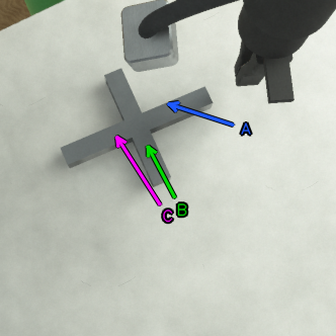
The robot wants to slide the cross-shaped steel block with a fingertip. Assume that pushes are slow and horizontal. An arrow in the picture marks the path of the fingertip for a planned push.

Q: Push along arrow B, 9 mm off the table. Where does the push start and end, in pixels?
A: From (174, 197) to (148, 146)

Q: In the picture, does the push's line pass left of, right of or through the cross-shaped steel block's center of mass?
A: Through it

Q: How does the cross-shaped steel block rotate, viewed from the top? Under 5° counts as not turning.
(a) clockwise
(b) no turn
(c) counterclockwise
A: b
